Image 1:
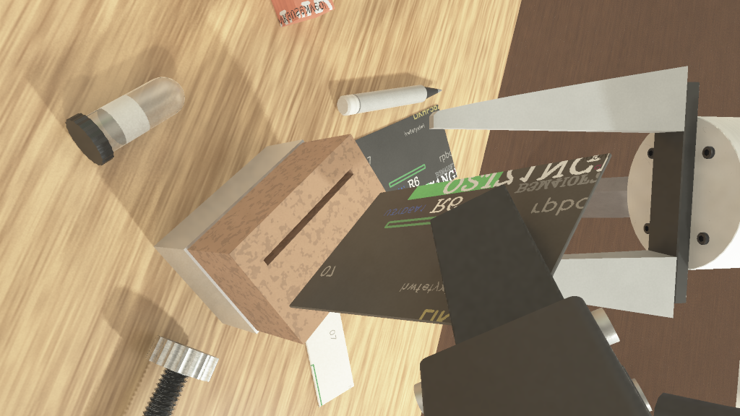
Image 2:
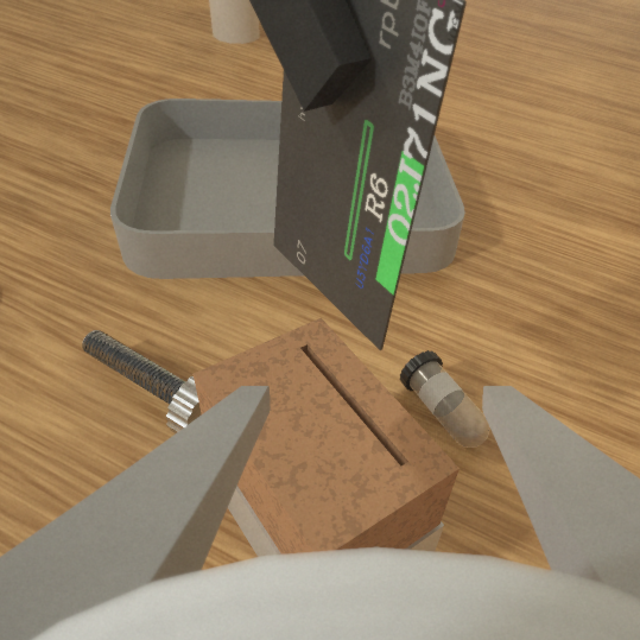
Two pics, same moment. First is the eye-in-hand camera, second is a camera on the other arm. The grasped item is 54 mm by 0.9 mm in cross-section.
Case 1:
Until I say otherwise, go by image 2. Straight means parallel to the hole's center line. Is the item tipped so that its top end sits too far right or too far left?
right
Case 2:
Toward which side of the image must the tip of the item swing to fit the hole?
Right
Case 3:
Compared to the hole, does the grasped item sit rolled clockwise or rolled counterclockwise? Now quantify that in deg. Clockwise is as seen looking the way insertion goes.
counterclockwise, 1.8°
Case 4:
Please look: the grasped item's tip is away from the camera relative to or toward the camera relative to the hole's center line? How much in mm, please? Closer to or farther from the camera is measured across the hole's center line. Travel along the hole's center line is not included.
away, 13 mm
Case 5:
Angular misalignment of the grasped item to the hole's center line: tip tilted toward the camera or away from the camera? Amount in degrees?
toward, 3.0°
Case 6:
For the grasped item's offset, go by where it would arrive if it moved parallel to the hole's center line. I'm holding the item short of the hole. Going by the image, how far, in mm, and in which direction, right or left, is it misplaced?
10 mm, left
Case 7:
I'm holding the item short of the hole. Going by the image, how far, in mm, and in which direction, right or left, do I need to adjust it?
10 mm, right
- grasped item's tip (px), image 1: (338, 245)
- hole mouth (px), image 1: (311, 214)
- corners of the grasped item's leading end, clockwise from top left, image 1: (377, 195), (379, 197), (293, 304), (291, 302)
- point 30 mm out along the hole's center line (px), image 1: (361, 213)
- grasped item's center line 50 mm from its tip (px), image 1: (448, 239)
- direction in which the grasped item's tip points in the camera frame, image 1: [-0.63, 0.09, 0.77]
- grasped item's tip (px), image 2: (323, 294)
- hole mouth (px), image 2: (350, 400)
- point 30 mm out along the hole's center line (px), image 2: (356, 335)
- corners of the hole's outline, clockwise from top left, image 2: (300, 347), (307, 344), (408, 461), (401, 466)
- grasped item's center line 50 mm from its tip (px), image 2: (345, 131)
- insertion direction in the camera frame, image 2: [-0.09, 0.69, 0.72]
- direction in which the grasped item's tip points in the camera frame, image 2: [-0.16, 0.72, 0.68]
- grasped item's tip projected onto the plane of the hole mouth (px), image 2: (321, 367)
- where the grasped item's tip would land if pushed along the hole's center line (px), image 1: (284, 242)
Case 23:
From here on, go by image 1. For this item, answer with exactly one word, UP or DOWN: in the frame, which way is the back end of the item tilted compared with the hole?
UP
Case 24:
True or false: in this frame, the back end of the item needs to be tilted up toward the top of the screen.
False
